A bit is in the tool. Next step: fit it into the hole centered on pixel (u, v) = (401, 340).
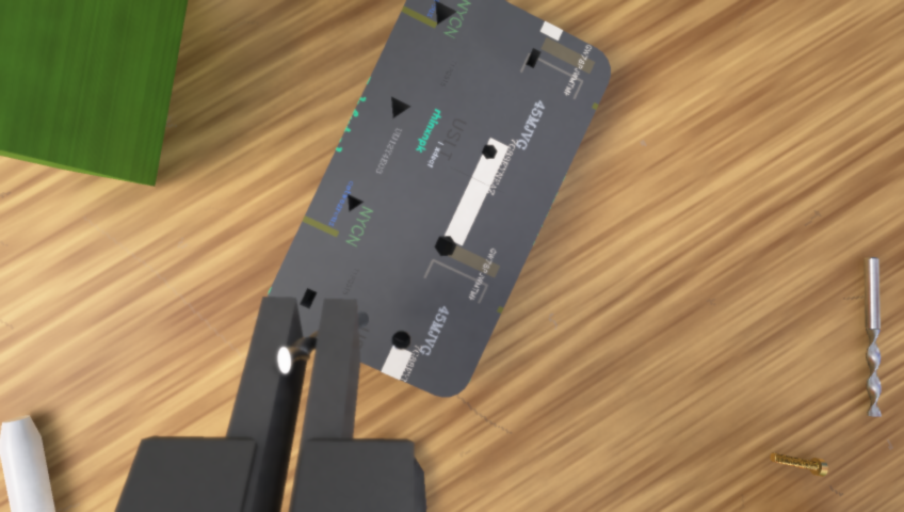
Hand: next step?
Swing the bit's tail end 9° to the right, pivoting on its leading end. Move the bit 10.1 mm to the right and 8.5 mm toward the bottom of the picture. Then slide it straight in.
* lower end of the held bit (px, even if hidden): (361, 318)
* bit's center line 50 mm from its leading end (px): (292, 355)
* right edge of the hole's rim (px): (410, 340)
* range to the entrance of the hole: 16.5 cm
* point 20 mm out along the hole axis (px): (400, 353)
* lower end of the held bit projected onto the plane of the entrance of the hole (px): (366, 311)
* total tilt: 9°
